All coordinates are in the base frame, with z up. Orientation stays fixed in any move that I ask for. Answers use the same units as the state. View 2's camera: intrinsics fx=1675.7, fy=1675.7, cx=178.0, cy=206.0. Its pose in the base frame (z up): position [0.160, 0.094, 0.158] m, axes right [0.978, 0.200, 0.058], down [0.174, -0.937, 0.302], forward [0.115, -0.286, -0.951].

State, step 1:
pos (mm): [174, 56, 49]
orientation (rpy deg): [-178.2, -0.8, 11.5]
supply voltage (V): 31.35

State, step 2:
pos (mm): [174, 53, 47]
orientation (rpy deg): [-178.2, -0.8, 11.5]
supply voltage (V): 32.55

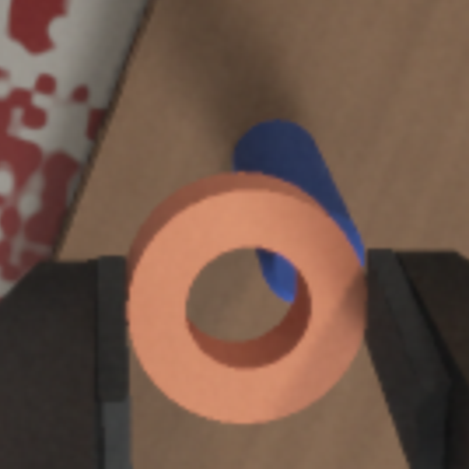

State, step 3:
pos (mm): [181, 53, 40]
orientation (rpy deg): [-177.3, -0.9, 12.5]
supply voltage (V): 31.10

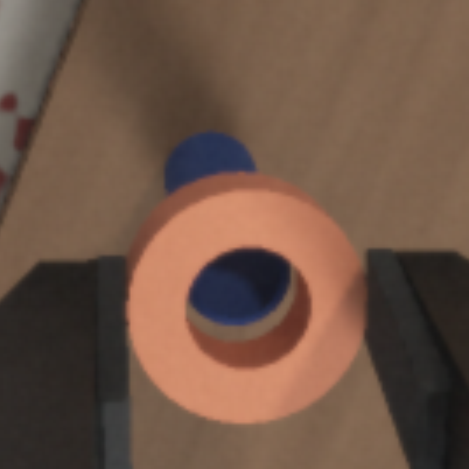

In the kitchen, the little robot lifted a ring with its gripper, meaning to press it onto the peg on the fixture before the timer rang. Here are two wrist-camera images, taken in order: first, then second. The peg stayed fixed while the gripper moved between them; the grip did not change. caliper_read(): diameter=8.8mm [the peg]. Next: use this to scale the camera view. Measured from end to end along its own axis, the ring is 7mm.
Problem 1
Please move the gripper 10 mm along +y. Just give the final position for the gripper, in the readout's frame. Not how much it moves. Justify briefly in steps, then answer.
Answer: Now at [181, 53, 40]
Move by [0, 10, 0]
x: 181 + 0 = 181
y: 53 + 10 = 63
z: 40 + 0 = 40
=> [181, 63, 40]
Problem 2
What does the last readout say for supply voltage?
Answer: 31.10 V
